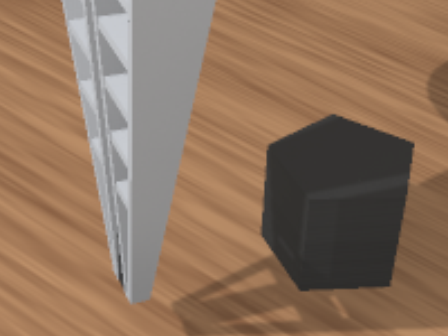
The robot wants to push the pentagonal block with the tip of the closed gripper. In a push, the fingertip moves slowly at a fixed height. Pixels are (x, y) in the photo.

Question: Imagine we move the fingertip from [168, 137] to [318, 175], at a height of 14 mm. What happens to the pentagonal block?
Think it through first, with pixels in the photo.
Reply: In the photo, it goes mostly right.
The center of mass is at [340, 204].
The push's line passes above the center of mass.
Pushing right, above the center of mass, turns it clockwise.
Answer: It slides, and turns clockwise by about 15° (seen from above).
